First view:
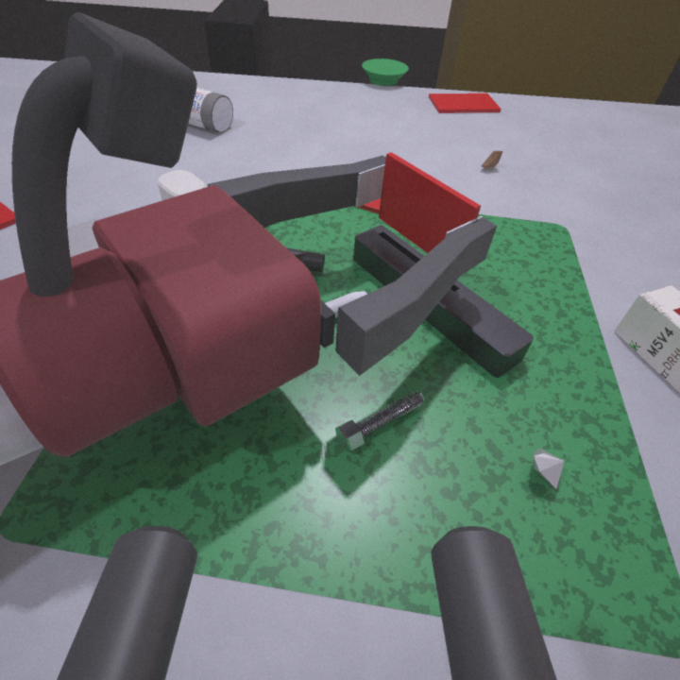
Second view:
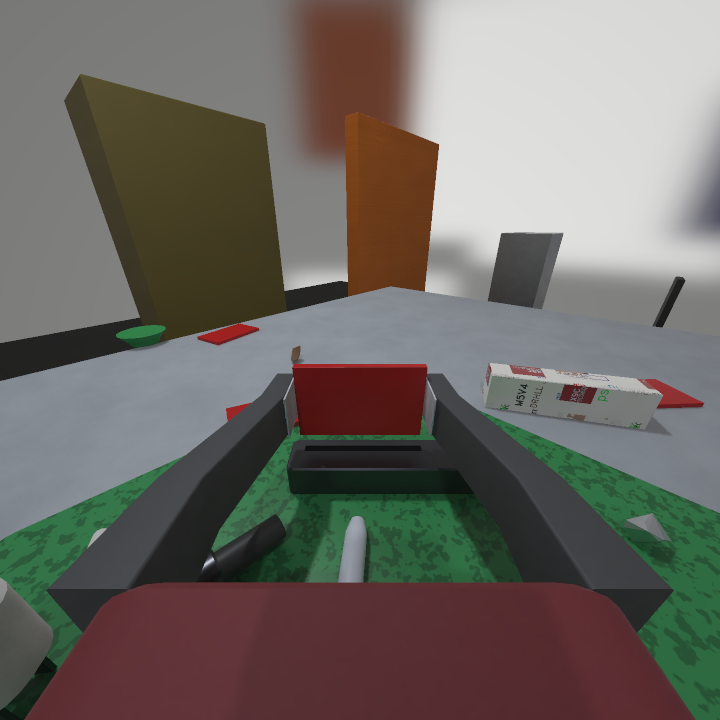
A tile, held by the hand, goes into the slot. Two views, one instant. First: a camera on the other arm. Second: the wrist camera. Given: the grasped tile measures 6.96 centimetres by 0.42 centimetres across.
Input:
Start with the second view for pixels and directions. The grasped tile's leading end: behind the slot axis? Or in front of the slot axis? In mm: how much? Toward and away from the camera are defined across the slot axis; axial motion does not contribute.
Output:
0 mm

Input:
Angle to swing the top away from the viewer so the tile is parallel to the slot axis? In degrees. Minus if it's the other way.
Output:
0

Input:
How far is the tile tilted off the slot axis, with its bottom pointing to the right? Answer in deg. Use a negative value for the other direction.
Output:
0
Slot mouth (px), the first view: (416, 259)
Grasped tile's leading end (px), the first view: (417, 243)
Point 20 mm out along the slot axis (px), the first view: (422, 233)
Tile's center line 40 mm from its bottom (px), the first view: (429, 184)
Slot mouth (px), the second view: (363, 448)
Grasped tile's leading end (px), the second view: (360, 432)
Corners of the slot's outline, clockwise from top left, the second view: (305, 445), (420, 445), (422, 450), (304, 450)
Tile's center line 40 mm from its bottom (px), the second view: (359, 372)
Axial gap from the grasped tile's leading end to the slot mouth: 12 mm
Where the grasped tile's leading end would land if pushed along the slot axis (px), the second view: (360, 448)
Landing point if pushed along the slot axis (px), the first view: (414, 258)
